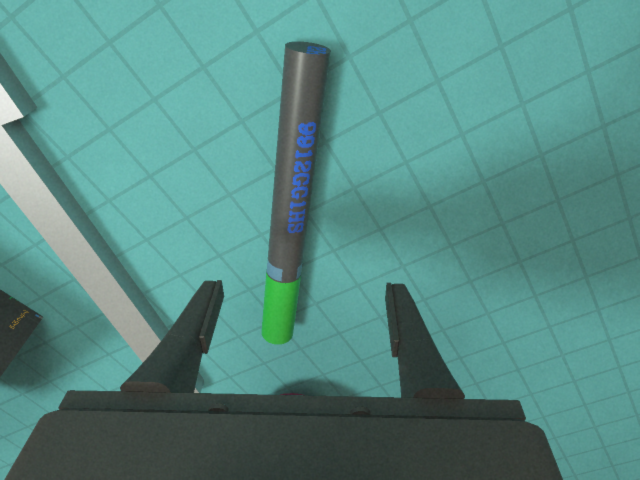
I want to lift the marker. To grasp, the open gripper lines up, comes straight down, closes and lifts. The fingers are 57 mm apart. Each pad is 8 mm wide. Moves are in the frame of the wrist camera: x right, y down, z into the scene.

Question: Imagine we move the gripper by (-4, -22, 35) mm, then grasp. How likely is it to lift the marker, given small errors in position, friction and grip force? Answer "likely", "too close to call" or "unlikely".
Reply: too close to call
